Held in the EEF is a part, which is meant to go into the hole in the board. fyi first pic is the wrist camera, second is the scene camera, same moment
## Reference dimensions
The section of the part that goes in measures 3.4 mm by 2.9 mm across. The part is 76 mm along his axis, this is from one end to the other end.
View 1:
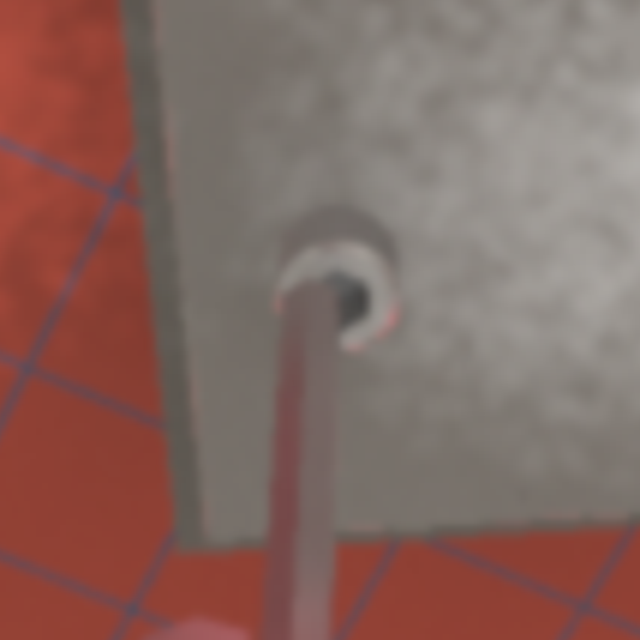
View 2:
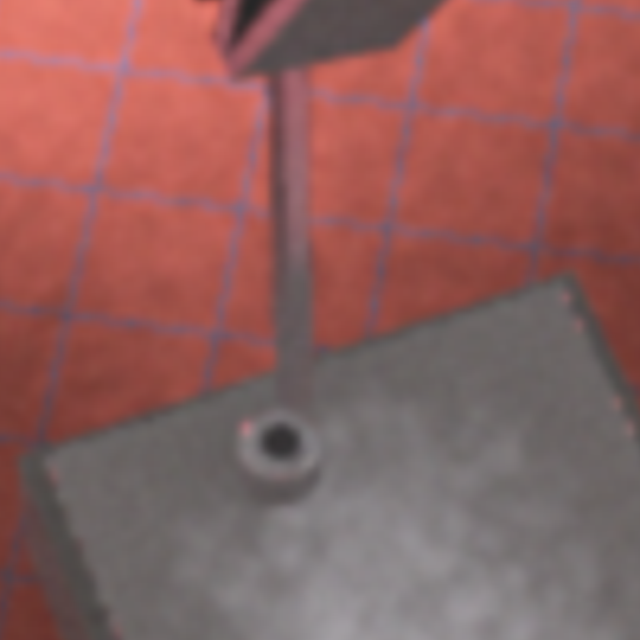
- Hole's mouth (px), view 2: [279, 441]
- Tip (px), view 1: [311, 304]
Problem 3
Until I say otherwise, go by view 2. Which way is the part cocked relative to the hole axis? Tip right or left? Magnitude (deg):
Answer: 0 degrees
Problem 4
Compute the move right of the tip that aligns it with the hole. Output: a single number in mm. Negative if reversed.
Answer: -1.4
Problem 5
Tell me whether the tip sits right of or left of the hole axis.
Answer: Right
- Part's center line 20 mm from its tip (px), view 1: [303, 493]
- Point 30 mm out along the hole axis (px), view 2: [274, 244]
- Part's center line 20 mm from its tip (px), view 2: [292, 259]
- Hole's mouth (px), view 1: [338, 301]
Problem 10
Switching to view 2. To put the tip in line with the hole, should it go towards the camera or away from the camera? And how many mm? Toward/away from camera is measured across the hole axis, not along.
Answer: 1.9 mm towards
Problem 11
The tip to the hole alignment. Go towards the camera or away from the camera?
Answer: Towards
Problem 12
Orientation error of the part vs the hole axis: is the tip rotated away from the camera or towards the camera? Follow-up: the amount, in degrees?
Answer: 1 degree towards
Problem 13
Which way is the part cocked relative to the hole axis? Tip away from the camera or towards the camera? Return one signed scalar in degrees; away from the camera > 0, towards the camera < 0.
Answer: -1
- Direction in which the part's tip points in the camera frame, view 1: [0.00, -0.49, 0.87]
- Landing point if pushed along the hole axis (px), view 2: [295, 420]
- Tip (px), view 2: [294, 395]
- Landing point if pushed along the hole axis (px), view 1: [311, 270]
